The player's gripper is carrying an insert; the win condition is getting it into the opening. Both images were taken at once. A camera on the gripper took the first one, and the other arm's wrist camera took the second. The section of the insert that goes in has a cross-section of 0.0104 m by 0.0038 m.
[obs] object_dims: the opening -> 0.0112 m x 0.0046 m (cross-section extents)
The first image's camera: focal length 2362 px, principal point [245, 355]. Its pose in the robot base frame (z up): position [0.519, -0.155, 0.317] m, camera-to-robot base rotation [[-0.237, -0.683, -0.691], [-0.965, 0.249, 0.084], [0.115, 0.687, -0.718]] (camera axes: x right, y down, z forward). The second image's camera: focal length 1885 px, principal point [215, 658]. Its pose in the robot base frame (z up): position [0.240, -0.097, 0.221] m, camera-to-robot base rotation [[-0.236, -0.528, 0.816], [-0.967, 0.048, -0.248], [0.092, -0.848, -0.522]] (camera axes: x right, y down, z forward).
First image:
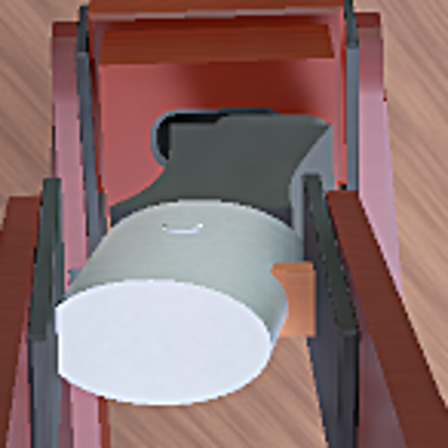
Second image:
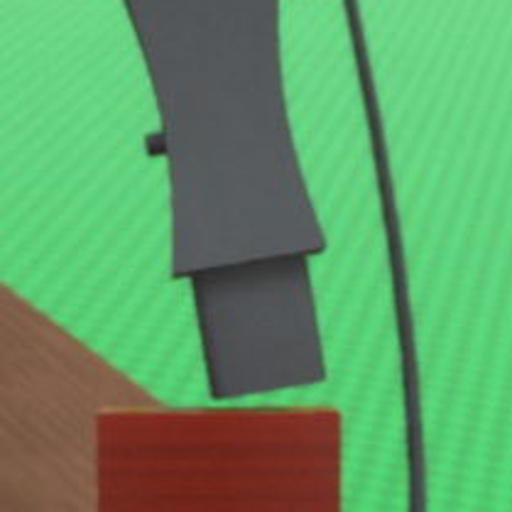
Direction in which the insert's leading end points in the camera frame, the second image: [0.17, 0.98, 0.13]
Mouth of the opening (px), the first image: [219, 139]
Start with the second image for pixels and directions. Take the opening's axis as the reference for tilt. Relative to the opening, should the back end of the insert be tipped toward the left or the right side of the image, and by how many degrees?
Toward the right side, 10 degrees
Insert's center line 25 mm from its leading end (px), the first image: [226, 215]
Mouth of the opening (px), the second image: [217, 409]
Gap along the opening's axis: 1.5 mm
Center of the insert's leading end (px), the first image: [271, 135]
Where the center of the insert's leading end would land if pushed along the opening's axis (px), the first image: [270, 130]
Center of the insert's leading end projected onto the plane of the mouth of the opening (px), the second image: [269, 408]
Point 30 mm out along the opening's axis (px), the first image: [221, 251]
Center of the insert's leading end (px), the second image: [269, 391]
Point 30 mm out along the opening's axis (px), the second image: [216, 55]
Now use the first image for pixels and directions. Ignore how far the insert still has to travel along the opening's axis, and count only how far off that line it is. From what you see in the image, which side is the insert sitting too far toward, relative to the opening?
The right
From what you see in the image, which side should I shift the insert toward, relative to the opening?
The left
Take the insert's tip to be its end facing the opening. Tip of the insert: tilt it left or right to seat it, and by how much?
Left by 9°
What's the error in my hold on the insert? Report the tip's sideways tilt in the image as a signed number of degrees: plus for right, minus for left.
9°
